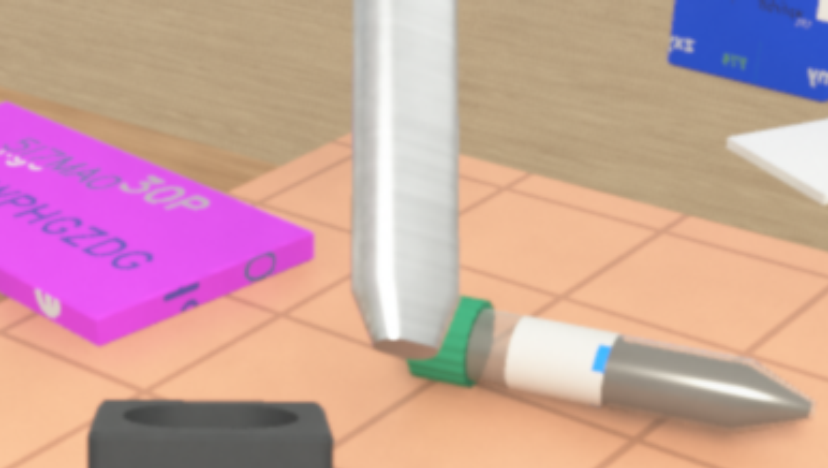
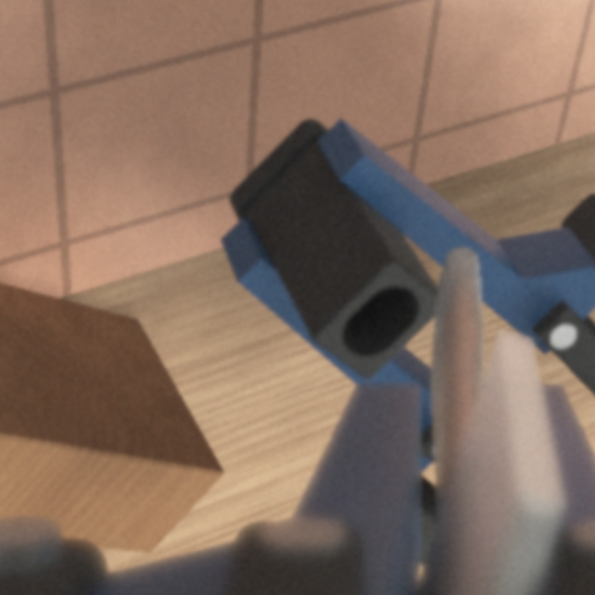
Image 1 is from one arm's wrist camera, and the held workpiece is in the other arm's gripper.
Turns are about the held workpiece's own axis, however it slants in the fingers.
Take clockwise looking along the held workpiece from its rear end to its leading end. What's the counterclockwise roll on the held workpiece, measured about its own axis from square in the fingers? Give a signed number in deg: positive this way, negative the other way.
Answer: -17
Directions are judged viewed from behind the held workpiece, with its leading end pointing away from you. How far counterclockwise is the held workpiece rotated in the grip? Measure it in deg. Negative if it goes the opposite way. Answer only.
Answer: -17
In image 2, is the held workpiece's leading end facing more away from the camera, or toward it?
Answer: Away
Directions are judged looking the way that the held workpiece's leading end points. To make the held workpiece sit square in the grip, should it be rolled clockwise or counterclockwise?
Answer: Counterclockwise
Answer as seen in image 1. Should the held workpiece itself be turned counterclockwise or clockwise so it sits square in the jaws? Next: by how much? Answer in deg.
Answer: Clockwise, 17 degrees
